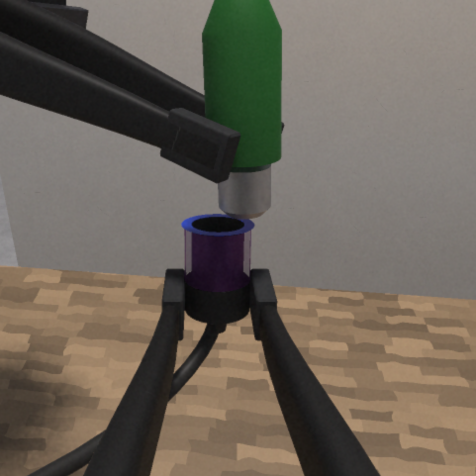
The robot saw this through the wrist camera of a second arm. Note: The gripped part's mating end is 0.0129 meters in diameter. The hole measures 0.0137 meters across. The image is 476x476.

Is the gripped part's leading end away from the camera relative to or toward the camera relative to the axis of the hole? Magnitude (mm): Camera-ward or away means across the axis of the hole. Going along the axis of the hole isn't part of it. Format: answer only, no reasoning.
3.8 mm toward

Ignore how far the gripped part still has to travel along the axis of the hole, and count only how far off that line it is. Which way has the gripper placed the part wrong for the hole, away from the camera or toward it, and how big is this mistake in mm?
Toward the camera, 3.8 mm.

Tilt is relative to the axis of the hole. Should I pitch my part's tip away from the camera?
No.

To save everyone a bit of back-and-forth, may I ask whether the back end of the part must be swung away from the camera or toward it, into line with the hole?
Away

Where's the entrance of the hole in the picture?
(217,224)

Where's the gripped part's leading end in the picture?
(244,212)

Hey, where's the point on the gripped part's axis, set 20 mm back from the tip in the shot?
(243,132)

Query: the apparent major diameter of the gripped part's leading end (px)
36

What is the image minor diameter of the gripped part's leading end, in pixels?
12

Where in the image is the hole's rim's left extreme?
(191,223)

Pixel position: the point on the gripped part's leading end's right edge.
(263,212)

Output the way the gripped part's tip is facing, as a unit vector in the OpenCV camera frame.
[0.05, 0.94, 0.34]

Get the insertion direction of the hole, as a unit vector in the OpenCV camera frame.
[0.00, 0.96, 0.28]

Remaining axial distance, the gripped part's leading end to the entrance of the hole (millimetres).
4.3 mm

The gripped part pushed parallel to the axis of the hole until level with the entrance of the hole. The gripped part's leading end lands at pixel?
(244,229)
